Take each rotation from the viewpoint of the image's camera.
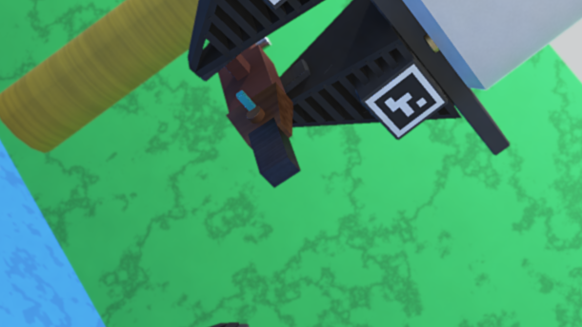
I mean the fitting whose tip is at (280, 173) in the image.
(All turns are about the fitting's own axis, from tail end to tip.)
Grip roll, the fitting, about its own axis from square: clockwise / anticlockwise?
clockwise
